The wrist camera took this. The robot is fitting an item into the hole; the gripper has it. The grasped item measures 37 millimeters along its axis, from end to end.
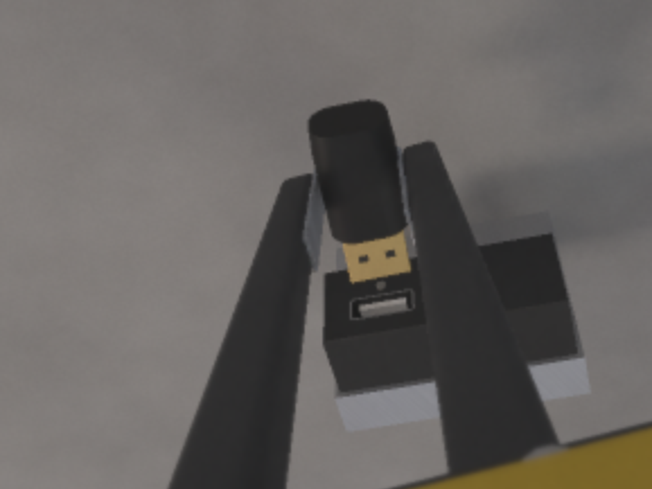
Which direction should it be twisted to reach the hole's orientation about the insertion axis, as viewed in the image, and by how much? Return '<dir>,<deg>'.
clockwise,5

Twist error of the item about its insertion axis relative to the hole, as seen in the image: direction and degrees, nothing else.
counterclockwise 5°

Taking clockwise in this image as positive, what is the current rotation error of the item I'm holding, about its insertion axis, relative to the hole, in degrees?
-5°

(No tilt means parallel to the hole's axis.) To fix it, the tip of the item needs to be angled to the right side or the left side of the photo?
It needs to be angled to the right side.

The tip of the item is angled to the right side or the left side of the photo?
It is angled to the left side.

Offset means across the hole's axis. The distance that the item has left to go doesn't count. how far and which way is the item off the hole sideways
2 mm right

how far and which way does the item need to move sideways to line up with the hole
2 mm left
